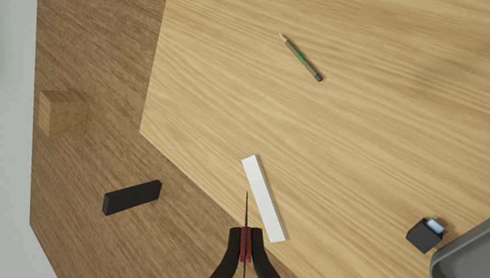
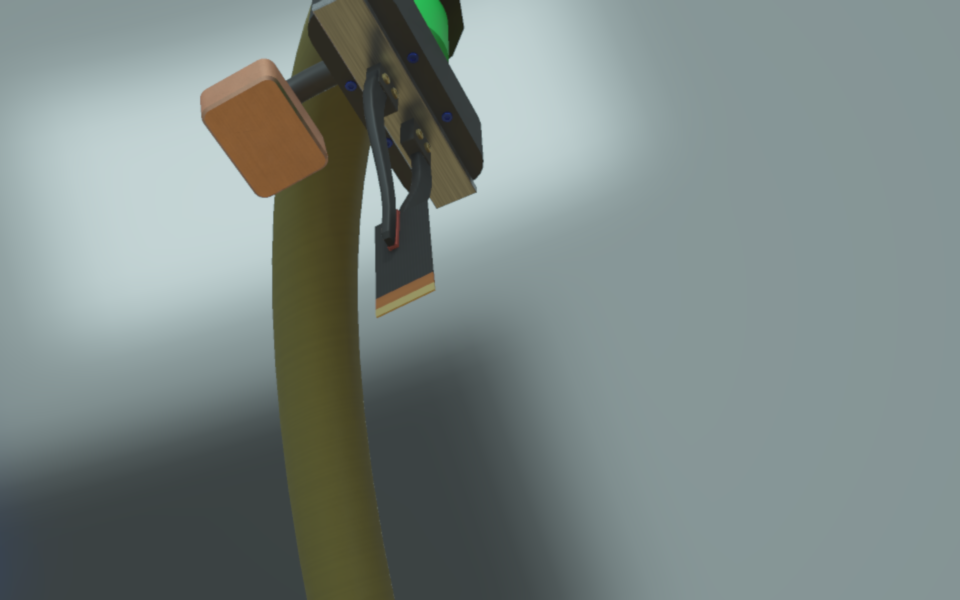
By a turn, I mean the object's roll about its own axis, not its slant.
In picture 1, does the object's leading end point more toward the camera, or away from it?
away
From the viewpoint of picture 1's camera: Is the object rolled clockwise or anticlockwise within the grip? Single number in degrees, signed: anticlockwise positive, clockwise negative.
-3
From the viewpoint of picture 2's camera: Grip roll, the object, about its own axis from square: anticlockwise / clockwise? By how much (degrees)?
anticlockwise, 3°
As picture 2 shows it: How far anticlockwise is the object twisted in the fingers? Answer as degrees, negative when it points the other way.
3
